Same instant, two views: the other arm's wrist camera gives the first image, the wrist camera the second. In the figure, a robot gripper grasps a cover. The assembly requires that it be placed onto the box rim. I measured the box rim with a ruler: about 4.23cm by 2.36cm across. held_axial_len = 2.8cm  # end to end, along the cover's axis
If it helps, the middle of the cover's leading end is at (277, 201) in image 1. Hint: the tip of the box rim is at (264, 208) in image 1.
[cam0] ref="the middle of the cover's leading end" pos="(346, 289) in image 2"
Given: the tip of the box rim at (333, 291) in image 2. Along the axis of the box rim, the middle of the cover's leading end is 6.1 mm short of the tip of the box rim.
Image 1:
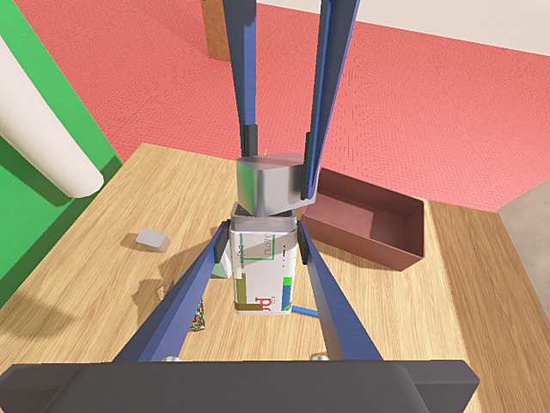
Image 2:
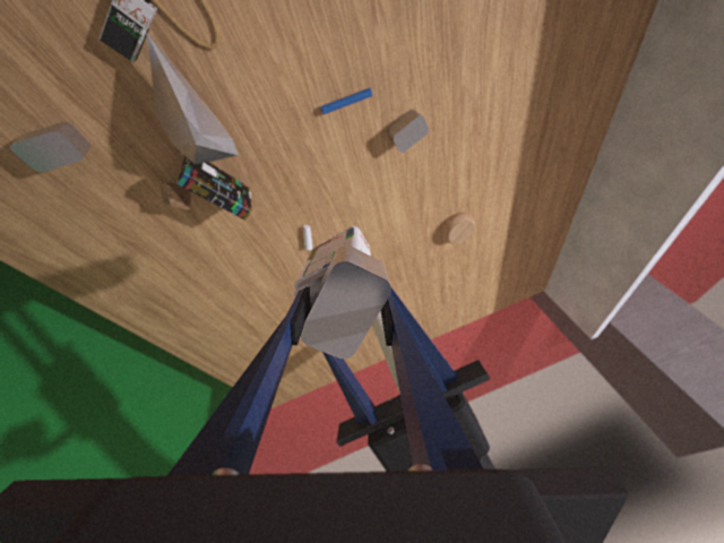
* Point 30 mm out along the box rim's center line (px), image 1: (264, 165)
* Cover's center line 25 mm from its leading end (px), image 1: (279, 163)
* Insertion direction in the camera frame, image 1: [-0.04, 0.89, 0.45]
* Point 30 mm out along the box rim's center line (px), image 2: (328, 317)
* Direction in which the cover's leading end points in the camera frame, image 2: [-0.05, -0.36, 0.93]
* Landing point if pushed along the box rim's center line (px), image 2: (346, 285)
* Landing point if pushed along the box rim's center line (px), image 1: (277, 209)
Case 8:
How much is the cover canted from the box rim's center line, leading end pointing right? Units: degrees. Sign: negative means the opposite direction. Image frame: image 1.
0.0
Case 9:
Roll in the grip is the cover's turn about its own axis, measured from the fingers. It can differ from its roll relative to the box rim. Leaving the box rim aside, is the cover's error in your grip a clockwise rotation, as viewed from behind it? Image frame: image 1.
Yes
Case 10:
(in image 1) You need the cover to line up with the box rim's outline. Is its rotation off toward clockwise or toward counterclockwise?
It's off toward counterclockwise.
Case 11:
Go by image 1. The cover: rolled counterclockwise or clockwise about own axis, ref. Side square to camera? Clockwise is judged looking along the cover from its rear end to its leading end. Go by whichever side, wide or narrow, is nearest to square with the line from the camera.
Counterclockwise
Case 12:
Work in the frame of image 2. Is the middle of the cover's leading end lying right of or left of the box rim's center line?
Right
